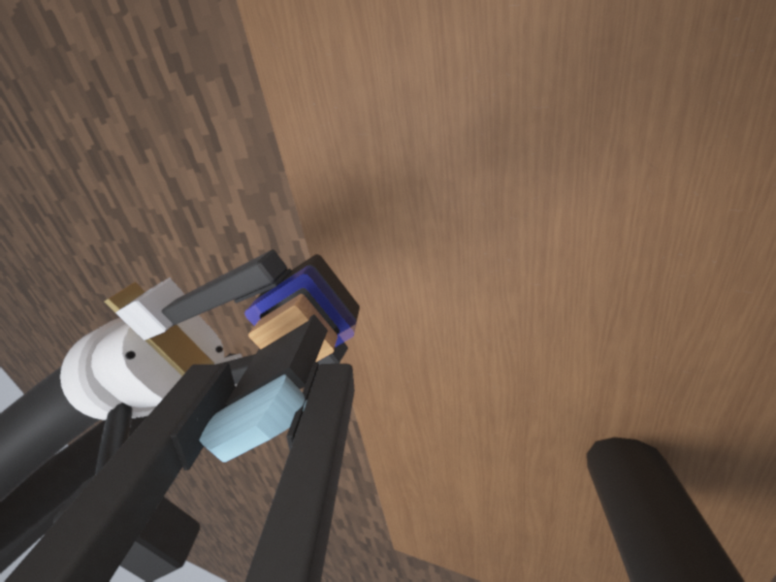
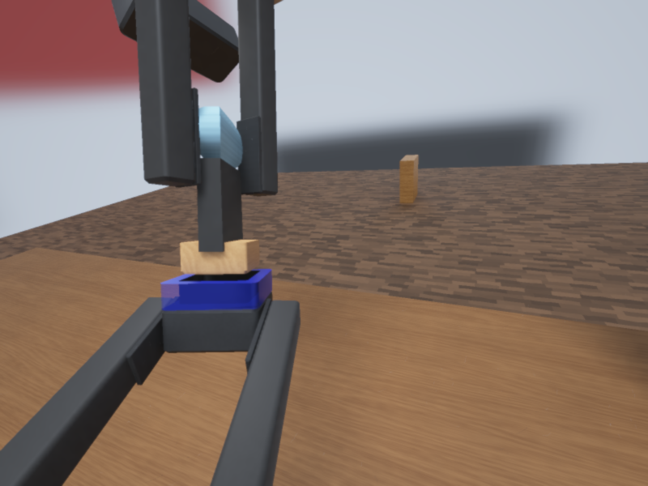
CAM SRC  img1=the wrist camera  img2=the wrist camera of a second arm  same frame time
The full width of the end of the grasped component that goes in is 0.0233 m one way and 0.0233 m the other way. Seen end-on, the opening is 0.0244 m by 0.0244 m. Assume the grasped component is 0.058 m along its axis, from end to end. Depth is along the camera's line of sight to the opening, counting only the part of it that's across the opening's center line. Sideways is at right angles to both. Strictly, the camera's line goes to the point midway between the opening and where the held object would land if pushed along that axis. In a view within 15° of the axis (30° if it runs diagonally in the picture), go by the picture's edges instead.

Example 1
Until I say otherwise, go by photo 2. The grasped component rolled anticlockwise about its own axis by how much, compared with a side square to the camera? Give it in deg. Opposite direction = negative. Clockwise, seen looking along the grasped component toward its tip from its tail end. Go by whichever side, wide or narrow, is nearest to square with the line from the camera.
-18

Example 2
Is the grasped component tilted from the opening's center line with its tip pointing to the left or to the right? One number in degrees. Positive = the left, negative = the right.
0

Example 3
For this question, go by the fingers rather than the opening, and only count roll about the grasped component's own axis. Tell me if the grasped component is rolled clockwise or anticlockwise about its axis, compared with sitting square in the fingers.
anticlockwise

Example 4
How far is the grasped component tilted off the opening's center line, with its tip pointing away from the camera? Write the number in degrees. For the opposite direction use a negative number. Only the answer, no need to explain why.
0

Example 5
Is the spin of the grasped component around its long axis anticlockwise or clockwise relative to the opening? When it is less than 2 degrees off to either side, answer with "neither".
neither
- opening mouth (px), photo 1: (299, 324)
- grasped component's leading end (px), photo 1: (298, 327)
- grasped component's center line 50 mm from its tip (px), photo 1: (252, 421)
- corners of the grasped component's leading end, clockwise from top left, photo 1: (259, 320), (302, 293), (337, 335), (295, 359)
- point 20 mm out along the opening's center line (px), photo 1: (285, 352)
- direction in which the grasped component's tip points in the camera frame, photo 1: [0.04, -0.44, 0.90]
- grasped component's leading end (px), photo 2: (224, 269)
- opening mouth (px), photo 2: (223, 275)
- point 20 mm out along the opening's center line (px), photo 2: (221, 223)
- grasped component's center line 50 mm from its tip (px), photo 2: (219, 136)
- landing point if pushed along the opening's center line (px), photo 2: (224, 275)
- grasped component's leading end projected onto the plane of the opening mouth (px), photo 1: (300, 325)
